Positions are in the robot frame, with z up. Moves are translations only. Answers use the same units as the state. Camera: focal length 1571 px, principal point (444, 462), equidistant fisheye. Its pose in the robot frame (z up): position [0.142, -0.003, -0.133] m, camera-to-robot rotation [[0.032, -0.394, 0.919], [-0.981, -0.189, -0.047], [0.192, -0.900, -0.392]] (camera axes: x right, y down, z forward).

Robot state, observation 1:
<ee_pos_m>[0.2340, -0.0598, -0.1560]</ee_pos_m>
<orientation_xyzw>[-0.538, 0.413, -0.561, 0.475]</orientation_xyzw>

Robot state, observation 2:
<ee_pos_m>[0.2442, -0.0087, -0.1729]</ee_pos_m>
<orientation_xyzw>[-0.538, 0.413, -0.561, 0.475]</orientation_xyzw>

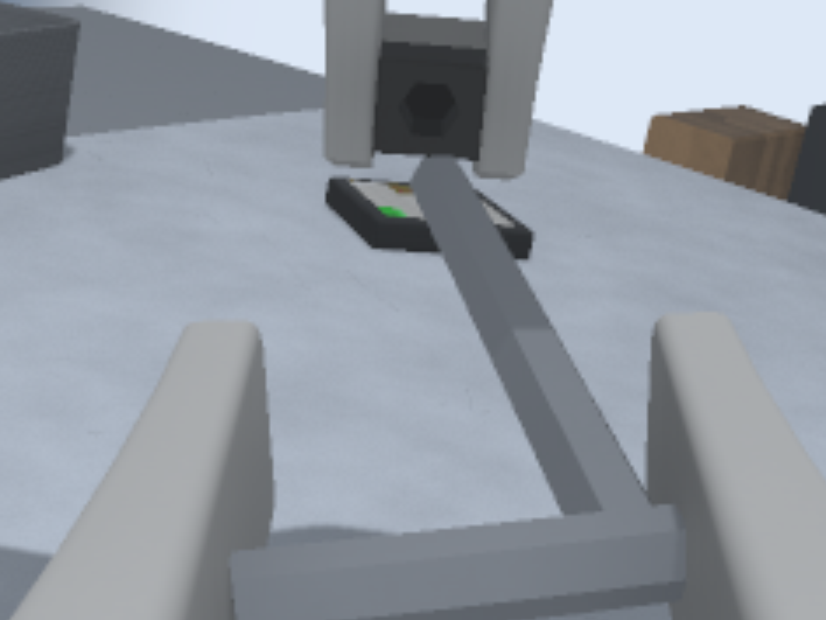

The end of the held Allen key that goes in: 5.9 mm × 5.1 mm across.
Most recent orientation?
[-0.538, 0.413, -0.561, 0.475]
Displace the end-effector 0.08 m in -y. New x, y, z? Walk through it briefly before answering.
Now at [0.2442, -0.0087, -0.1729]
Move by [0.0000, -0.0800, 0.0000]
x: 0.2442 + 0.0000 = 0.2442
y: -0.0087 - 0.0800 = -0.0887
z: -0.1729 + 0.0000 = -0.1729
Final answer: [0.2442, -0.0887, -0.1729]
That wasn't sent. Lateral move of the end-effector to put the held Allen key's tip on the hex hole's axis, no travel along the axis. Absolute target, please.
[0.2439, -0.0071, -0.1693]
